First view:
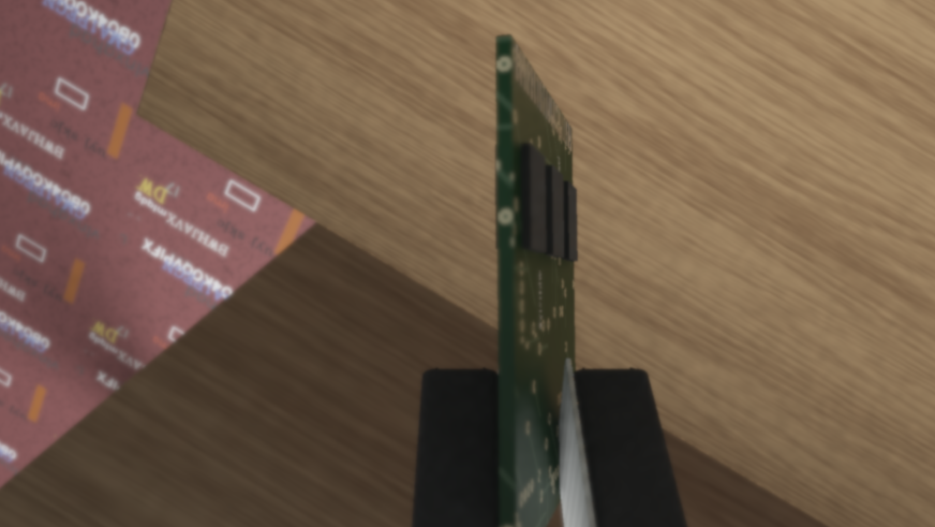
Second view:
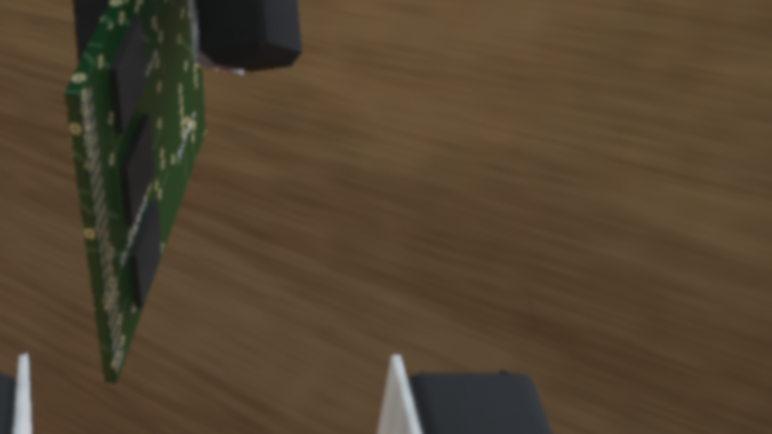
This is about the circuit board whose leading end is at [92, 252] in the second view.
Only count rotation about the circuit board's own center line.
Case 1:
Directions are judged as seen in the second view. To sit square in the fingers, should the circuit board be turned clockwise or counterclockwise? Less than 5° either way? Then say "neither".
Counterclockwise
